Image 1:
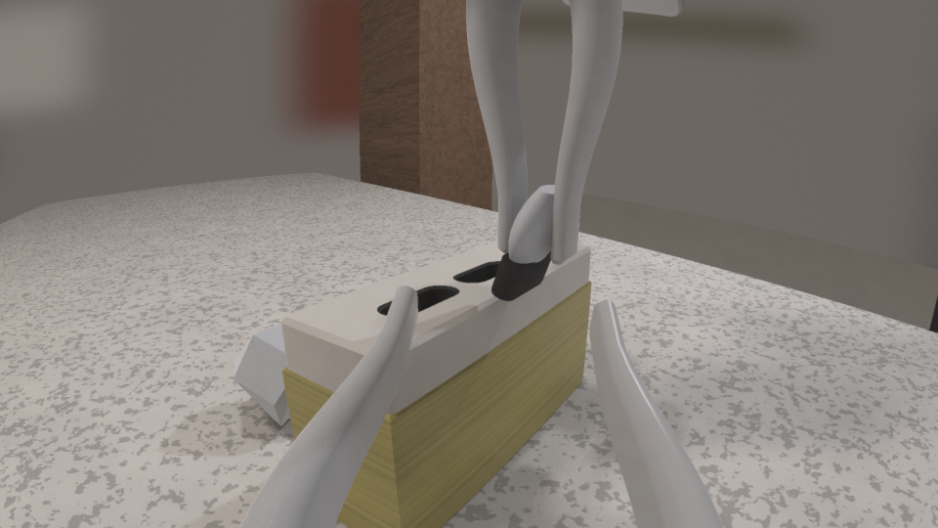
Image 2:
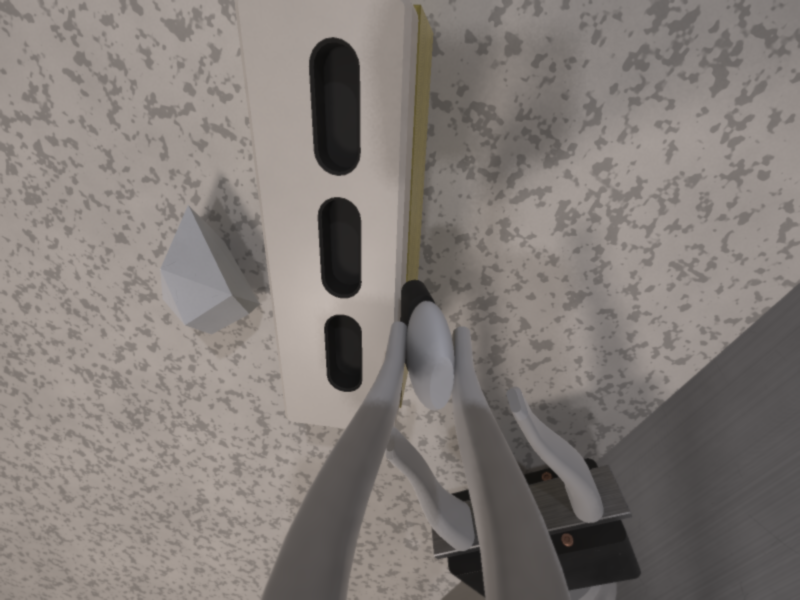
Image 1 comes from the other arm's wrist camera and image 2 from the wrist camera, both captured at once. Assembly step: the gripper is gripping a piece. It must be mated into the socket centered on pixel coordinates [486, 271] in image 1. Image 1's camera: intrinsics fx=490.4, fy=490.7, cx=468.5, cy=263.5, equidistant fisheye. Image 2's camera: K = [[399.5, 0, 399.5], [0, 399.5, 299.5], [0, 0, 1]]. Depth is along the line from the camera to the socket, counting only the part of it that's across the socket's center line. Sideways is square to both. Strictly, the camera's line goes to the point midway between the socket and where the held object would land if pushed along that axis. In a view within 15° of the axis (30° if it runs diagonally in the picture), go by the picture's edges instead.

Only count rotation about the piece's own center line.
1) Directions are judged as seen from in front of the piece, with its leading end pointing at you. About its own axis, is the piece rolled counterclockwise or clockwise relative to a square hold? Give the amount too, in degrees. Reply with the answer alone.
clockwise, 1 degree
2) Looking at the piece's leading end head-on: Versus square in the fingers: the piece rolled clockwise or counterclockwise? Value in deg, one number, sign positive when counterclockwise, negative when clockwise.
-1
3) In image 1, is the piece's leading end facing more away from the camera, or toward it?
away
